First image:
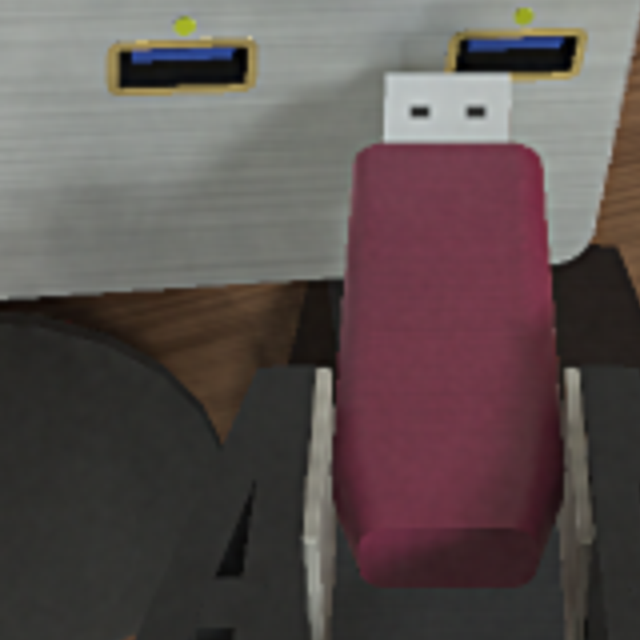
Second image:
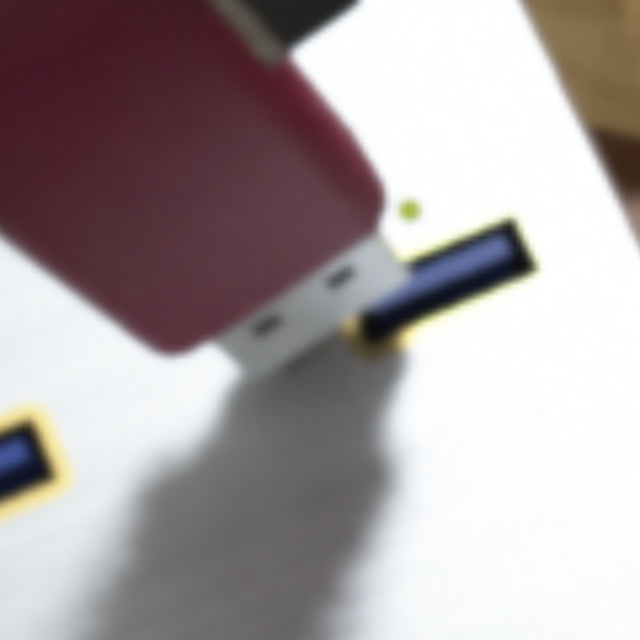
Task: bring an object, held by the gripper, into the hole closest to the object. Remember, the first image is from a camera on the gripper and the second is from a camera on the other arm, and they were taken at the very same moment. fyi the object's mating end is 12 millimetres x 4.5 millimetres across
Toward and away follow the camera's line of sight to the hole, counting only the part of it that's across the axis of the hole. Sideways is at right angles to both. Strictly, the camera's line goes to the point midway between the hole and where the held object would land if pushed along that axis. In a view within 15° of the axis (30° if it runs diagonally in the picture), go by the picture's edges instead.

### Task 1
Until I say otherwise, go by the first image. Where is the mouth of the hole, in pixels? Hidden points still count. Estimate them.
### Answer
(516, 55)

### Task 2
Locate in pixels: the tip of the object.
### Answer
(447, 89)

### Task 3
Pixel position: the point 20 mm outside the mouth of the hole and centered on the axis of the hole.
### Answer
(563, 200)

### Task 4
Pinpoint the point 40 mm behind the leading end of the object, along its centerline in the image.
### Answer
(447, 438)

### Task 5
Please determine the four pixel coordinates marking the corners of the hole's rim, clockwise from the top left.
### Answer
(459, 38), (578, 34), (571, 71), (453, 76)

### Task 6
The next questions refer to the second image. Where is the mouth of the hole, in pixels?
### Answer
(442, 279)

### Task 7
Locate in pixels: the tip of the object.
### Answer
(317, 302)

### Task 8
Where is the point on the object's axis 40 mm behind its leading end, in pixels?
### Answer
(38, 36)

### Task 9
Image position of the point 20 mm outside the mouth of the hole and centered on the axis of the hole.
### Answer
(401, 141)

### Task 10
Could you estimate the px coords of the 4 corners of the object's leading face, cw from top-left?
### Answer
(221, 326), (381, 221), (415, 277), (254, 383)

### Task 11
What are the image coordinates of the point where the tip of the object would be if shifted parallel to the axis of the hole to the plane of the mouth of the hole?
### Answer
(329, 329)

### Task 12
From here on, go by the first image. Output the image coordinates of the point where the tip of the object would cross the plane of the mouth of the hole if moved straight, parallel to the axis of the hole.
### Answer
(439, 59)

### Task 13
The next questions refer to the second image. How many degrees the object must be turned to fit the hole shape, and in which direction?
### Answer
6° clockwise

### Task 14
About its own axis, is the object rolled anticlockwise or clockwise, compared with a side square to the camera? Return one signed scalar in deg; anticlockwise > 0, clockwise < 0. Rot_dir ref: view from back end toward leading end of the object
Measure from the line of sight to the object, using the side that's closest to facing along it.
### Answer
-14

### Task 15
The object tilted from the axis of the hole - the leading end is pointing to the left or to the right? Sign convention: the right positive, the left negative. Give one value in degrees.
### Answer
11

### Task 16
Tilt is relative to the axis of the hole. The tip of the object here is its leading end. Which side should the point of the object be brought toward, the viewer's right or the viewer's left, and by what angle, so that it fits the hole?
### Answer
The viewer's left, 11°
